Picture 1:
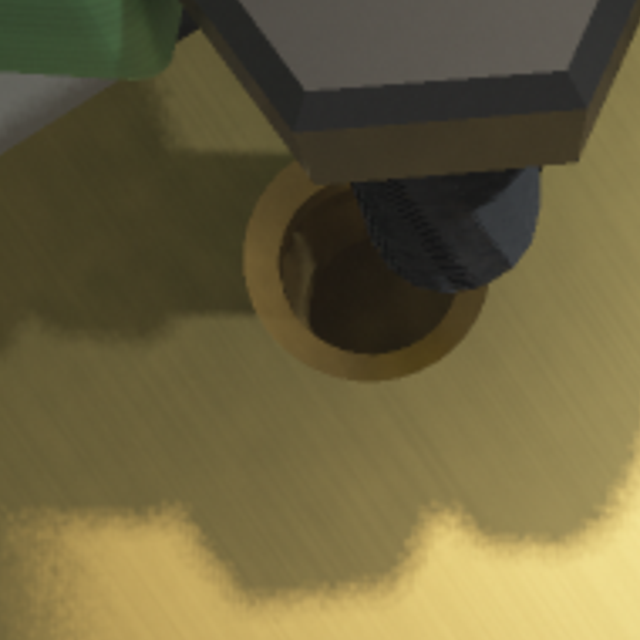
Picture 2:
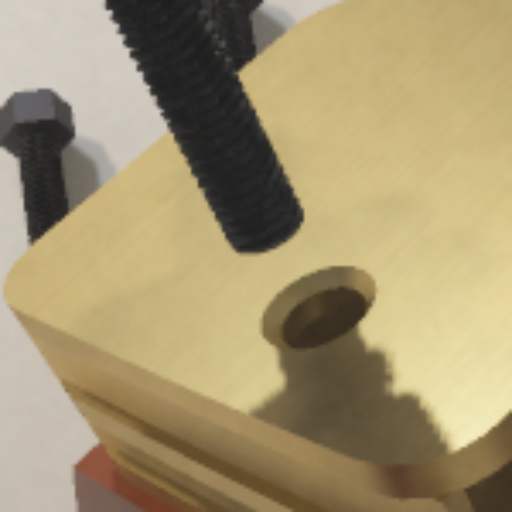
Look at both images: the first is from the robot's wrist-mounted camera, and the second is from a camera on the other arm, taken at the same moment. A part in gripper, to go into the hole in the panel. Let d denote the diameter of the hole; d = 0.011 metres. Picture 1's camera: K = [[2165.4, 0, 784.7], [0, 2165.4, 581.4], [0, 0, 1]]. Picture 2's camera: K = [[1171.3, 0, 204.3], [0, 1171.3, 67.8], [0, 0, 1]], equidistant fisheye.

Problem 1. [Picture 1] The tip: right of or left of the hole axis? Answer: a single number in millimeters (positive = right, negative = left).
5.1
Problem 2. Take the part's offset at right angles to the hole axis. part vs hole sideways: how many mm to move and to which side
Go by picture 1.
5.1 mm, left
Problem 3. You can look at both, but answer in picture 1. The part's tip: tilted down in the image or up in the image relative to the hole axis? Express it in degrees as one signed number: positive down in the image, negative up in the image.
0
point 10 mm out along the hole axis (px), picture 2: (286, 242)
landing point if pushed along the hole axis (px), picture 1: (454, 236)
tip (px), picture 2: (267, 230)
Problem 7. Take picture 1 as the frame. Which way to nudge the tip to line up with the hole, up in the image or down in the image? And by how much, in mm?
1.6 mm down
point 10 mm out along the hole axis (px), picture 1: (357, 231)
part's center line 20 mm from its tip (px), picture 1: (442, 129)
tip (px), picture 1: (450, 207)
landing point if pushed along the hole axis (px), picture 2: (297, 289)
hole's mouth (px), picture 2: (318, 306)
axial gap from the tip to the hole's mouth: 9.5 mm
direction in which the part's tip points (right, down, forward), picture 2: [0.41, 0.83, 0.38]
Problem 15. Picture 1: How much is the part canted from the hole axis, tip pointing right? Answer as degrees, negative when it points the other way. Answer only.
0
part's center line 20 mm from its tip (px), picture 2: (197, 91)
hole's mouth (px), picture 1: (368, 260)
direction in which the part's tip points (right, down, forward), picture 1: [-0.13, 0.01, 0.99]
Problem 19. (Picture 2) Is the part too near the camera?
No
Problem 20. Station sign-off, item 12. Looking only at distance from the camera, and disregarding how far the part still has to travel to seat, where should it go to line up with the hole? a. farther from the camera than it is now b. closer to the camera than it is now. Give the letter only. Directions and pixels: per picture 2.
b
